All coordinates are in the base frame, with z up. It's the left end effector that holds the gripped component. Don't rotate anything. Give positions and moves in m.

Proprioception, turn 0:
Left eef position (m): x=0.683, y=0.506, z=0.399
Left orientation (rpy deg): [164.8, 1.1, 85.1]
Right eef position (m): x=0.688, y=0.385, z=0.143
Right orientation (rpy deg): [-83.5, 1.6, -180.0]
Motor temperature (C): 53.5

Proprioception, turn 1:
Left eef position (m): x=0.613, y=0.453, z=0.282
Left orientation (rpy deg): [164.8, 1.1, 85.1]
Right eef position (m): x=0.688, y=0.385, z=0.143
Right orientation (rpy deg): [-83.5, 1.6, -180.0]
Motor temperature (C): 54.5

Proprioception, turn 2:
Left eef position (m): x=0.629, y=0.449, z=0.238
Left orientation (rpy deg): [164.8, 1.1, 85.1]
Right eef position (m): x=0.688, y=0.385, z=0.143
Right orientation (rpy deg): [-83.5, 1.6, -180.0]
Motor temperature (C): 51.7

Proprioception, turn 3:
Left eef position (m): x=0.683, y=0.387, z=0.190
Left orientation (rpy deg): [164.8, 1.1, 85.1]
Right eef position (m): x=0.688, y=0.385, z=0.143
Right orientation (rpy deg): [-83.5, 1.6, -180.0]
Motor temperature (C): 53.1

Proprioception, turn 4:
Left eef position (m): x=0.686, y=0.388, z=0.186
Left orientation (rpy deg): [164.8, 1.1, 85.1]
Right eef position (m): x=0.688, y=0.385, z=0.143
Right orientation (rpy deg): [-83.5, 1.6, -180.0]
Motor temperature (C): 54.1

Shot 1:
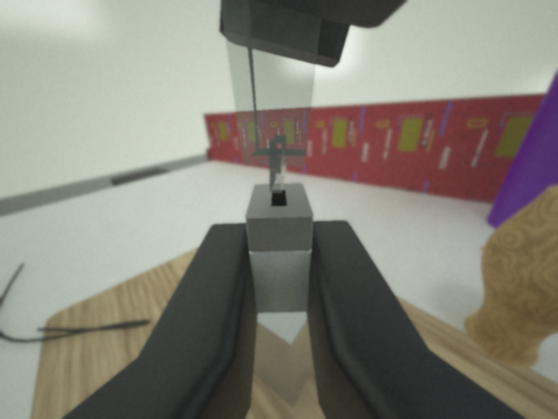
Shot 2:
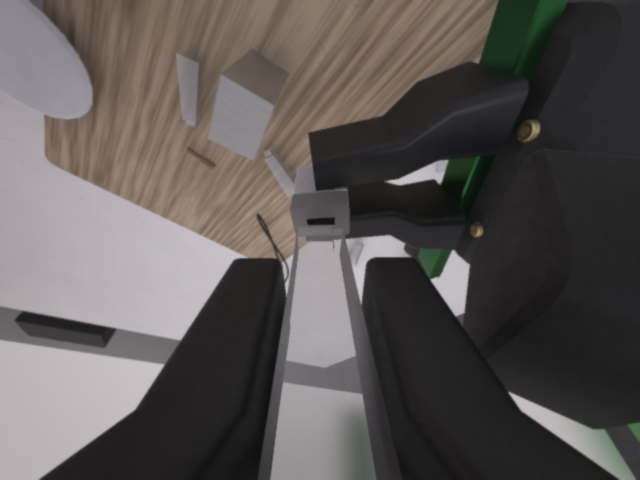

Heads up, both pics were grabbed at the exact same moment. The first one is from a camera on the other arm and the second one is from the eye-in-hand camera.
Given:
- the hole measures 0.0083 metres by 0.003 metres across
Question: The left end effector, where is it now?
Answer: x=0.686, y=0.388, z=0.186
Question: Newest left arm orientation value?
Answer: [164.8, 1.1, 85.1]
